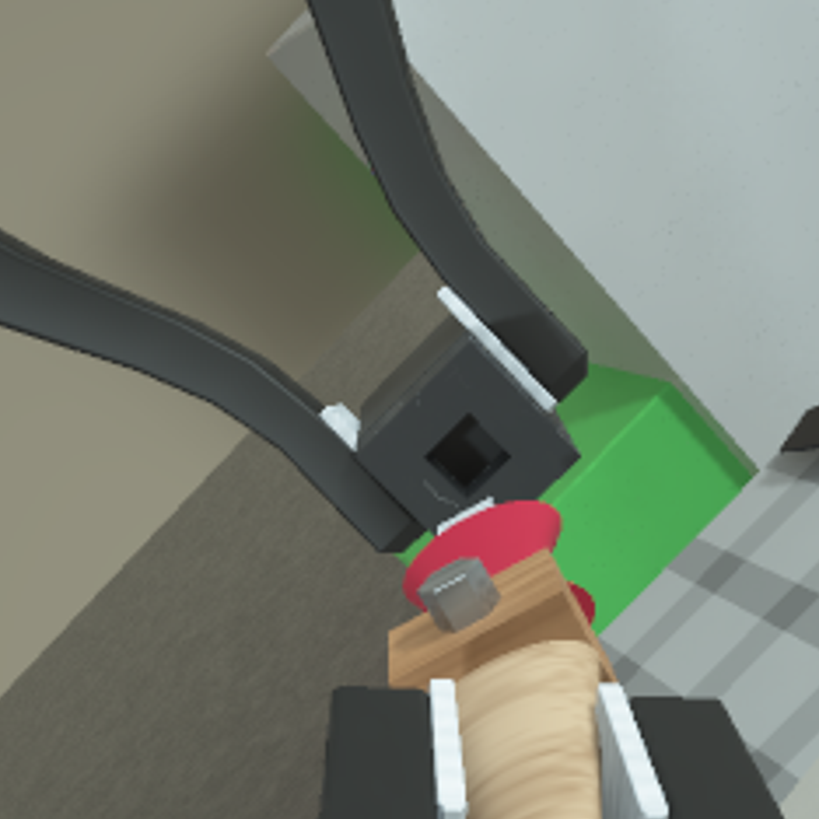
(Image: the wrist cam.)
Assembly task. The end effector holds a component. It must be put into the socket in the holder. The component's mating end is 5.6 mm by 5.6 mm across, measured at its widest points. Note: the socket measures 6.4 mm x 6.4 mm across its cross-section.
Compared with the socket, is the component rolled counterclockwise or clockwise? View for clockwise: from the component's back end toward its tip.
clockwise
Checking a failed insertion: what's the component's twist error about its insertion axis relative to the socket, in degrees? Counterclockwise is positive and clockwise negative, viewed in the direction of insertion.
-15.3°
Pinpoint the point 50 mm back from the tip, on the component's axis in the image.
(522, 764)
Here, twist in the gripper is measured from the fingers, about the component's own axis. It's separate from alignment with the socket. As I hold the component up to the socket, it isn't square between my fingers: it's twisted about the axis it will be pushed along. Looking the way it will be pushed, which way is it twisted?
Counterclockwise
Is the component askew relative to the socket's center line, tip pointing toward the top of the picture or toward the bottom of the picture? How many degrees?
up, 1.5°
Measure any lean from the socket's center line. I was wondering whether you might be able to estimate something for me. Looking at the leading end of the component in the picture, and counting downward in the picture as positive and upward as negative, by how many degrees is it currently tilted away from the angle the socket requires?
-1.5°
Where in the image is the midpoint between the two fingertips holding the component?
(520, 745)
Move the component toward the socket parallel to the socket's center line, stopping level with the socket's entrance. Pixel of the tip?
(469, 494)
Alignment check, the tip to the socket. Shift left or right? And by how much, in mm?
left, 0.3 mm
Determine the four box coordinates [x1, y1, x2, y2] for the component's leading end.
[436, 496, 519, 576]
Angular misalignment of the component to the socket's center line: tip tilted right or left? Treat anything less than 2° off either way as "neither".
neither
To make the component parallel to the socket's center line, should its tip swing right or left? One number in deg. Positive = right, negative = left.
0.3
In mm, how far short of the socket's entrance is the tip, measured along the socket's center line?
Hard to tell from nearly end-on: roughly 9 to 25 mm. A look from the side would help.
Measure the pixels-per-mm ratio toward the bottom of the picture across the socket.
9.7
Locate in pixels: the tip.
(478, 536)
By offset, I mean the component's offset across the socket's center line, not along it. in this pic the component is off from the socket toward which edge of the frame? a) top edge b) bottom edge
b
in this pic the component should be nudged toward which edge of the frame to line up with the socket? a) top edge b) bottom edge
a
